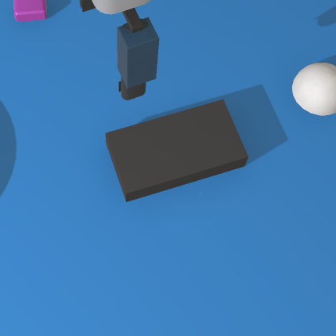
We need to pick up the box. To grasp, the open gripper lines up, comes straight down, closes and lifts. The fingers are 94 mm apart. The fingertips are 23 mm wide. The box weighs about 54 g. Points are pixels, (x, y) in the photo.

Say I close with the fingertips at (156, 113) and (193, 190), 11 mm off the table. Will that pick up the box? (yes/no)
yes
